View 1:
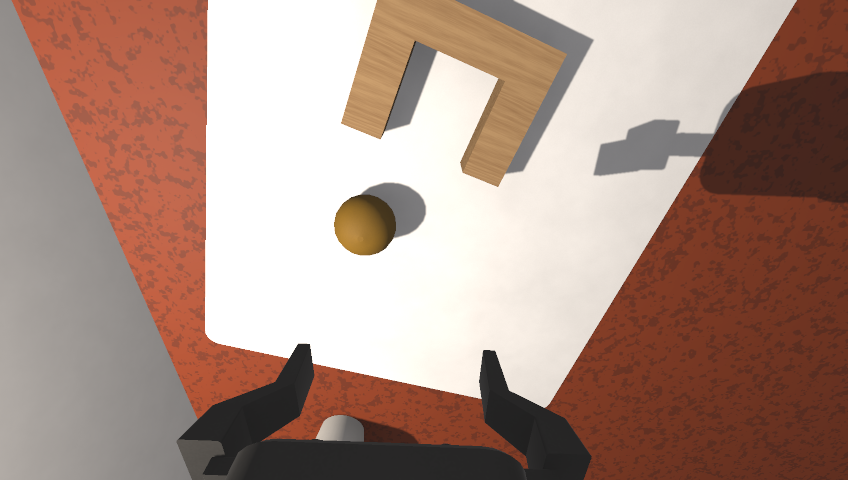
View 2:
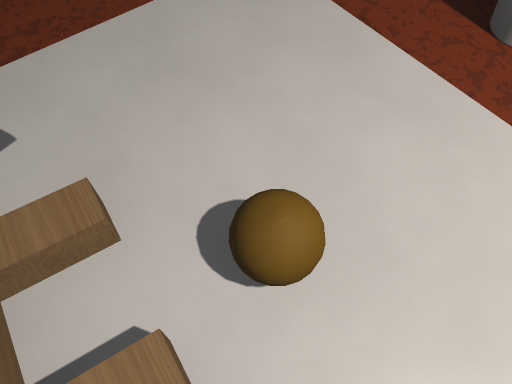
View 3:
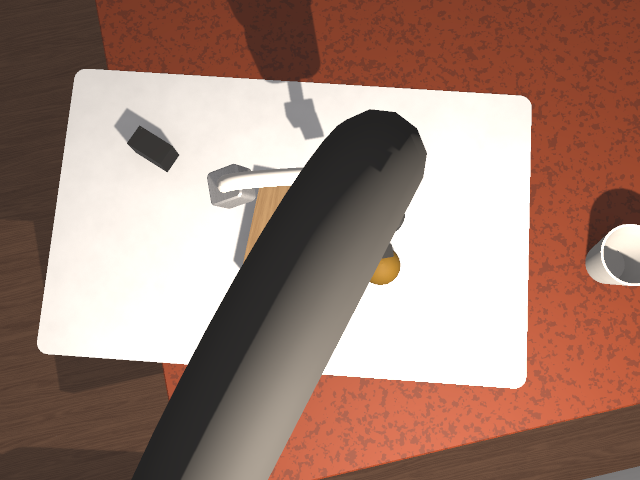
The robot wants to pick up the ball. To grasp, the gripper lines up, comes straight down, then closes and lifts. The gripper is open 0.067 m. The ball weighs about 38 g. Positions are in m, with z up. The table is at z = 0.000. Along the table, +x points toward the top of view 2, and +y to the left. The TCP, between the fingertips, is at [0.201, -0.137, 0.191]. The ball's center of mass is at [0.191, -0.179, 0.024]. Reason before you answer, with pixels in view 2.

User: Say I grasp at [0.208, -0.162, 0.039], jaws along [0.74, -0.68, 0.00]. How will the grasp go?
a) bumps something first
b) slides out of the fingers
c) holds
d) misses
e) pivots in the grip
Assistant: Open fingertips: [195, 238] and [287, 154]
Their height above the table: 0.039 m
Way in: clear.
The fingers overlap it by 0.005 m from their tips.
They meet a corner or a slope.
That's too steep for friction to hold.
Answer: b
